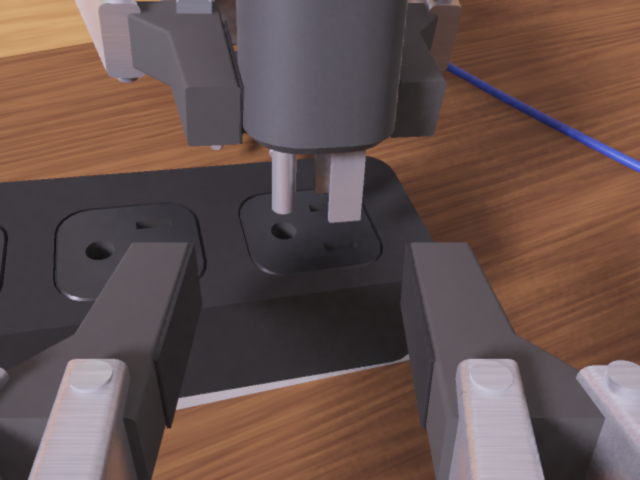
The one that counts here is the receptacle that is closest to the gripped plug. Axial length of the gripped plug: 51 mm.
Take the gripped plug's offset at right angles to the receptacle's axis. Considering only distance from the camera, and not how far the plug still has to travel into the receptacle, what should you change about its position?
Move it farther from the camera
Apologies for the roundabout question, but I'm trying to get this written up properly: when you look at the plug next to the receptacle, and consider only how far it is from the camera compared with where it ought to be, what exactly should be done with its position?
Move it farther from the camera
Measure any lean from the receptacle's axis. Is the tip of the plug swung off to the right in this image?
Yes.
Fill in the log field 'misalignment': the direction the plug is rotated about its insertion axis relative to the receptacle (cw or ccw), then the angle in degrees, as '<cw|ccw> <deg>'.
cw 3
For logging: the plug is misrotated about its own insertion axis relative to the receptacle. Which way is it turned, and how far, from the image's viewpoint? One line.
clockwise 3 degrees
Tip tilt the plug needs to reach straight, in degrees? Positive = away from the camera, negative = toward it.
+12°
